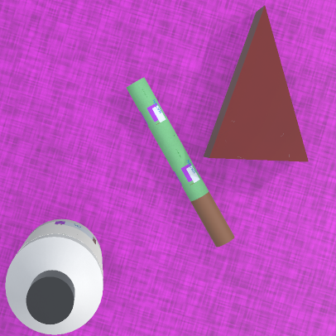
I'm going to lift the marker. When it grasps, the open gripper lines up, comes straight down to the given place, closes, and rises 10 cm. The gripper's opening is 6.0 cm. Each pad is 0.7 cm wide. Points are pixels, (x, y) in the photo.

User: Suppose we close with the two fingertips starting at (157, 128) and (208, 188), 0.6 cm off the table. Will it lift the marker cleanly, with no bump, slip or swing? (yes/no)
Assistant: no
